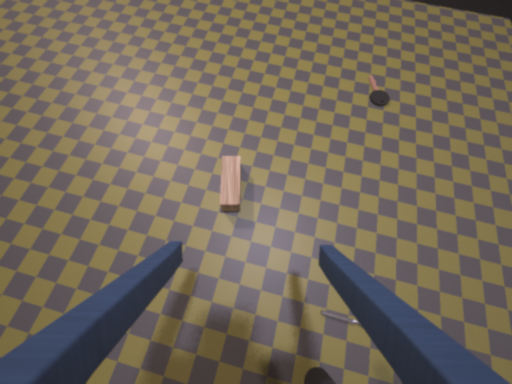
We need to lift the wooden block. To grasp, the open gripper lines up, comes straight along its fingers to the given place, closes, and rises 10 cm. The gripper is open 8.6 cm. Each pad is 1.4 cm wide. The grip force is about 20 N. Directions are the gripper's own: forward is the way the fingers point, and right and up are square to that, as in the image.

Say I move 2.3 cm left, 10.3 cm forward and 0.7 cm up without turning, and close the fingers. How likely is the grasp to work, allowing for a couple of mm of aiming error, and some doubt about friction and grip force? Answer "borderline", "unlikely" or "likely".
likely
